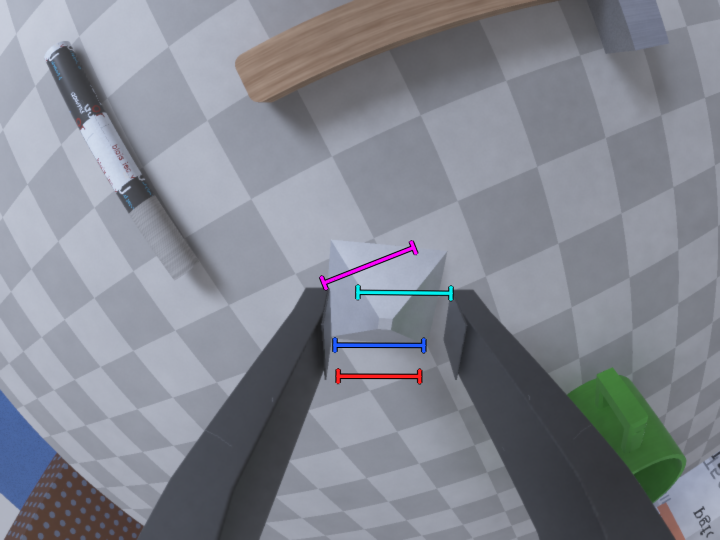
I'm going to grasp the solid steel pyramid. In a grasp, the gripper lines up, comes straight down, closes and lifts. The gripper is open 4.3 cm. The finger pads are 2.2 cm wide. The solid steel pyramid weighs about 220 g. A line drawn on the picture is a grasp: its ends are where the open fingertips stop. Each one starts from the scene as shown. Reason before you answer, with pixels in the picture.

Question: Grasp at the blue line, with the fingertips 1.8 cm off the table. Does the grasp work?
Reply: Open fingertips: (334, 345) and (423, 345)
Way in: clear.
The fingers overlap it by 0.4 cm from their tips.
They meet a corner or a slope.
That's too steep for friction to hold.
Answer: No

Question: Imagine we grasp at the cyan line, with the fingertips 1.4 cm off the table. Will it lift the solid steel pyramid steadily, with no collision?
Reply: Open fingertips: (357, 292) and (450, 293)
Way in: a finger hits the solid steel pyramid at (356, 312).
Answer: No
